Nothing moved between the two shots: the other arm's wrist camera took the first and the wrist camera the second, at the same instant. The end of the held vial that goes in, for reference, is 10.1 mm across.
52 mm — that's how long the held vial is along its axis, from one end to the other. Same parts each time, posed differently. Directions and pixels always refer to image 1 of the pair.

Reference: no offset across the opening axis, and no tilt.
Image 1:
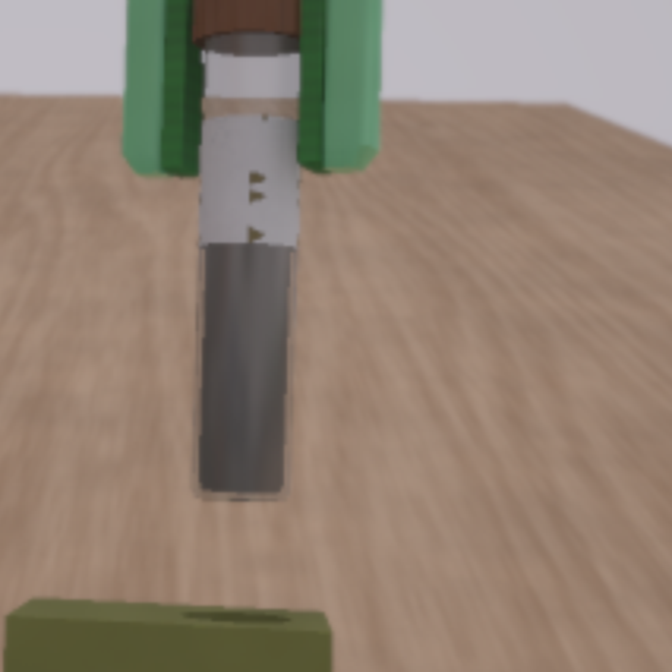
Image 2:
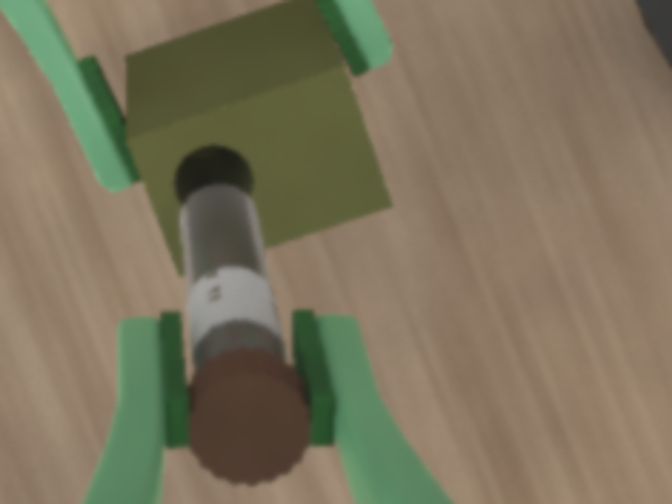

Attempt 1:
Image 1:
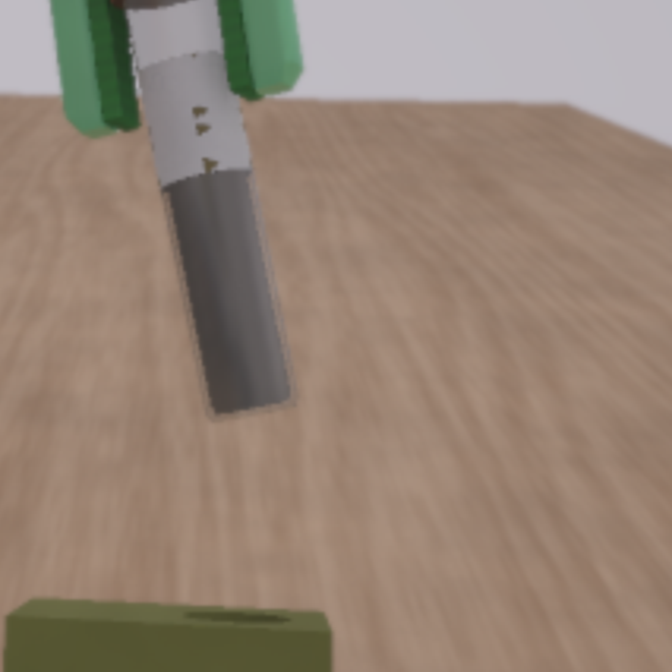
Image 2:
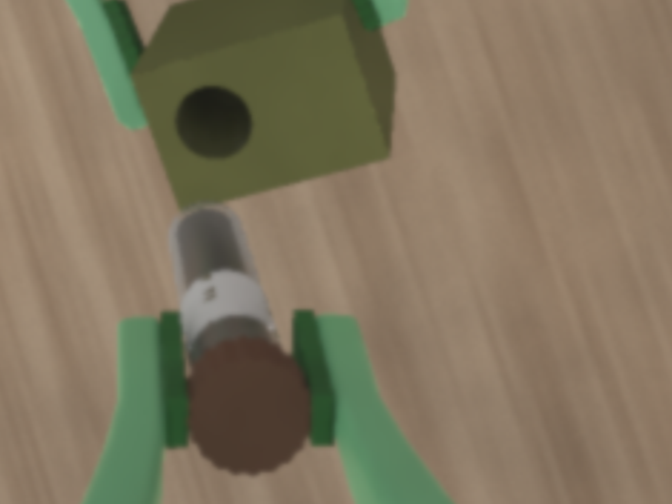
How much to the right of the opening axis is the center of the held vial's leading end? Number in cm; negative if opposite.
0.11
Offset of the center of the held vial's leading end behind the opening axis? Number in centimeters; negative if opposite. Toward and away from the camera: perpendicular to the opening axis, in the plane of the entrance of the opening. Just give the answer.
0.82
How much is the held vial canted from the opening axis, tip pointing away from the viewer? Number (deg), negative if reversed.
-1
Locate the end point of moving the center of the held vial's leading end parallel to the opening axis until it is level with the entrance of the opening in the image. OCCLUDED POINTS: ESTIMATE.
(247, 610)

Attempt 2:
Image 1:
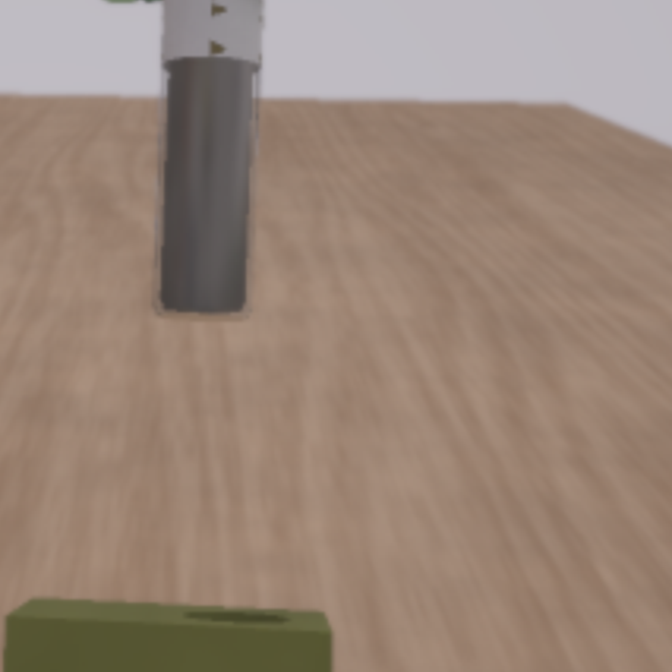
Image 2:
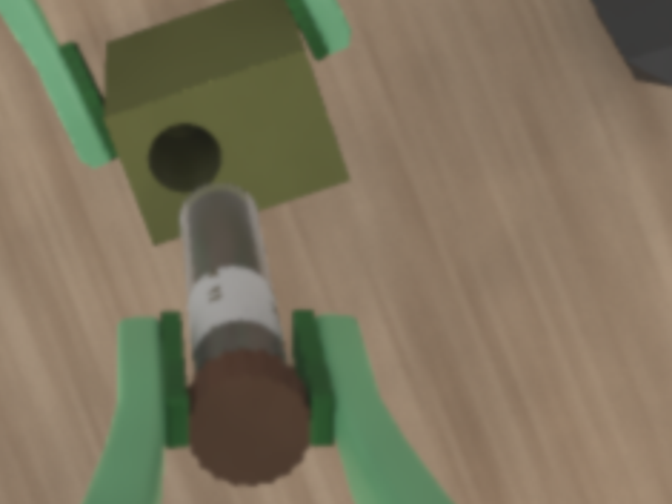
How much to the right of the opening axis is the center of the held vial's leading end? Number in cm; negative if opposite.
-0.44
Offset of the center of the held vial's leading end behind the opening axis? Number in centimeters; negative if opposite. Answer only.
-0.25
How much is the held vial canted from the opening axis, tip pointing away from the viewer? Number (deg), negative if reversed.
0
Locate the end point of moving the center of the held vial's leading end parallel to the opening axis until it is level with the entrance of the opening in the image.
(192, 617)
